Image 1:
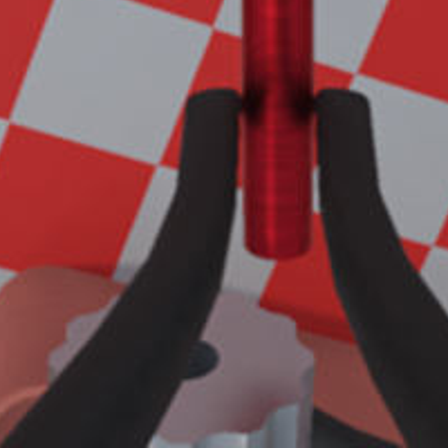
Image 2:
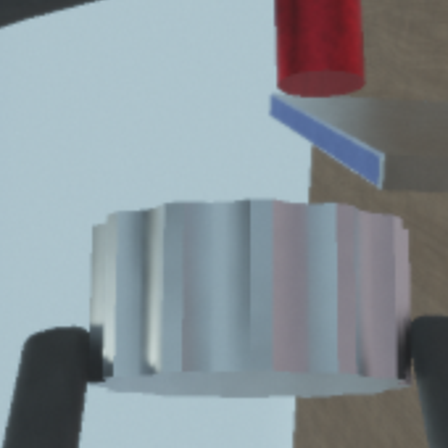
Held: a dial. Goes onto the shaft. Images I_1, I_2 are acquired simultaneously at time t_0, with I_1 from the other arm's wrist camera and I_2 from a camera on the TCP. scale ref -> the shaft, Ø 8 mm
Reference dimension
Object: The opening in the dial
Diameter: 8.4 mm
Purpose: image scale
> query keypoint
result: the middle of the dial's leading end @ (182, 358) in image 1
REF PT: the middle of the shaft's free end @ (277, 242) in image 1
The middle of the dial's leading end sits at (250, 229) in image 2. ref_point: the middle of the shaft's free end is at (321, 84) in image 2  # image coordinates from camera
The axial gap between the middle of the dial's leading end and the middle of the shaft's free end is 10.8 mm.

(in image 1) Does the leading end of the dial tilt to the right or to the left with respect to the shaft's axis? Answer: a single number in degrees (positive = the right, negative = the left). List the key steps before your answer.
Leading end at (182, 358)
10 mm back along its center line: (180, 433)
If it were straight, that would be at (184, 432)
The difference has a component of 3.7 px to the left
At about 8.73 px/mm, that's 3.7 / 8.73 = 0.4 mm
Its tail end leans asin(0.4 / 10) = 2° that way, so its leading end points to the right
Answer: 2
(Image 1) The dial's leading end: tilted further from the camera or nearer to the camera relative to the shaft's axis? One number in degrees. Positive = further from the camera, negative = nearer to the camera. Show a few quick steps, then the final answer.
Leading end at (182, 358)
10 mm back along its center line: (180, 433)
If it were straight, that would be at (184, 432)
The difference has a component of 1.7 px nearer to the camera
At about 5.87 px/mm, that's 1.7 / 5.87 = 0.3 mm
Its tail end leans asin(0.3 / 10) = 2° that way, so its leading end points further from the camera
Answer: 2
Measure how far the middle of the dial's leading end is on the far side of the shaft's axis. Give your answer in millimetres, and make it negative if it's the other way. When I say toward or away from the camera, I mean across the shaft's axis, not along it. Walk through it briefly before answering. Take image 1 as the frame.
Image 1: leading end at (182, 358), shaft at (277, 242)
Image 2: leading end at (250, 229), shaft at (321, 84)
Let g be the gap along the axis, d the offset away from image 1's camera, and s the offset to the right in image 1
s ≈ -11.0 mm
In image 1 it looks 12.7 mm out along the axis: 0.85 g - 0.52 d - 0.02 s = 12.7
In image 2 it looks -7.2 mm across the axis (right is positive): 1.0 d + 0.09 s = -7.2
Solving: g = 10.9 mm, d = -6.2 mm
Answer: -6.2
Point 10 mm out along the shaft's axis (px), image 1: (277, 316)
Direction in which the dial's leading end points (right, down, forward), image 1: [0.04, -0.96, -0.28]
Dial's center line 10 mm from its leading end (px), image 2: (250, 336)
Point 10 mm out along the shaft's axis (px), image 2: (325, 192)
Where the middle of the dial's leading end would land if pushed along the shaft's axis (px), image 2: (247, 120)
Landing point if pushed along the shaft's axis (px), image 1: (180, 274)
